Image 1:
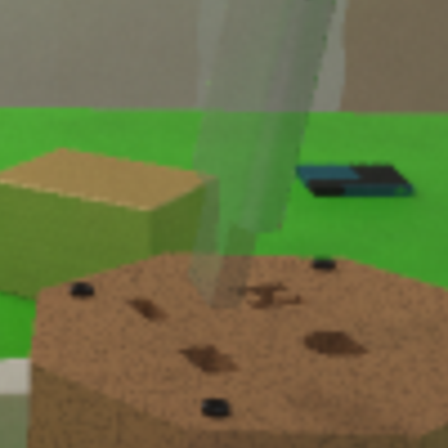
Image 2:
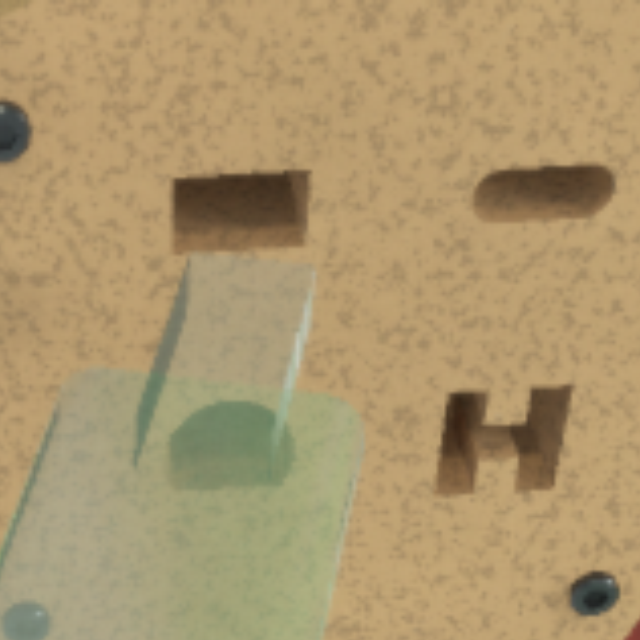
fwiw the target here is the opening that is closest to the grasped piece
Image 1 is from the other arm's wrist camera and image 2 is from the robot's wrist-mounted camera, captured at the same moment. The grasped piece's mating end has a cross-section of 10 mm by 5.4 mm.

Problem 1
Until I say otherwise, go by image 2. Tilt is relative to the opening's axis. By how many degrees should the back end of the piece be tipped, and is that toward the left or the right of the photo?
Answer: 16°, toward the right.
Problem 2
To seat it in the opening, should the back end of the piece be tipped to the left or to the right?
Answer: right
